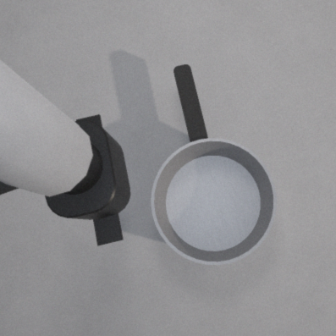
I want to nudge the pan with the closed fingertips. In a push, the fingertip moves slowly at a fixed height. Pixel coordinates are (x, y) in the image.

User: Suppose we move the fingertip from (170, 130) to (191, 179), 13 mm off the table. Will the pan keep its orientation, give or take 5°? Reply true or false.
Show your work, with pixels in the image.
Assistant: In the image, it goes mostly down.
The center of mass is at (212, 195).
The push's line passes left of the center of mass.
Pushing down, left of the center of mass, turns it counterclockwise.
Answer: false
